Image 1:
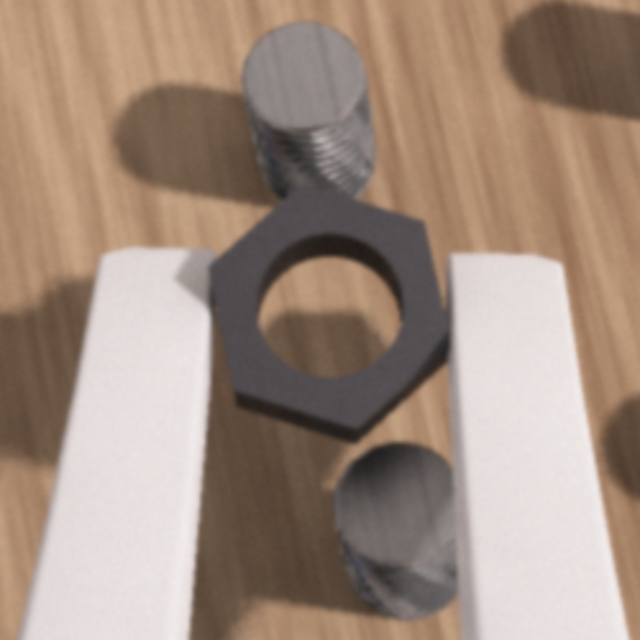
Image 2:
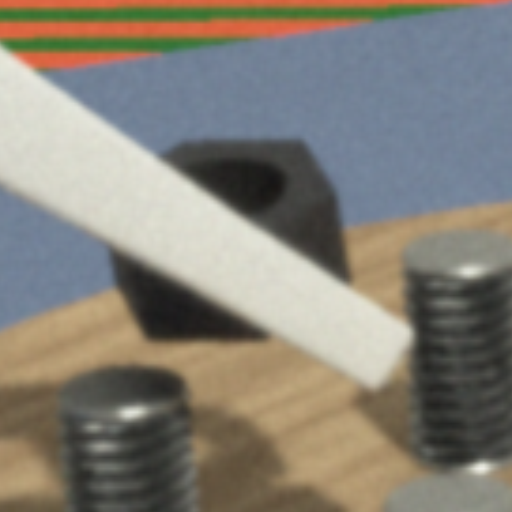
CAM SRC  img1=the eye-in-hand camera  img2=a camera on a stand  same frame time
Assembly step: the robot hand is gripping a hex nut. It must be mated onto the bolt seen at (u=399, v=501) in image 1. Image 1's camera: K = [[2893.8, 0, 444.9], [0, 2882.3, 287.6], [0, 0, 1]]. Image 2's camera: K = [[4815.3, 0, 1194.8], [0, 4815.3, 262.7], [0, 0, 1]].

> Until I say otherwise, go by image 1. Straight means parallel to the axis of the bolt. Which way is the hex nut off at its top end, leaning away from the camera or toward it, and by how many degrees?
Toward the camera, 10°

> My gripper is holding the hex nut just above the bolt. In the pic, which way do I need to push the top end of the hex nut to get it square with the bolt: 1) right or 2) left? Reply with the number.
2

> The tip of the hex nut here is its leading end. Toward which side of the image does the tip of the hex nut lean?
Left

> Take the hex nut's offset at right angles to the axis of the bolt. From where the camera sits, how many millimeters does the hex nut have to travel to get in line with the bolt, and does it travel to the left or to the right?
2 mm, to the right

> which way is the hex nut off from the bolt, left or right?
left

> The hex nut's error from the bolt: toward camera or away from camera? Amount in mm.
Away from camera, 11 mm.
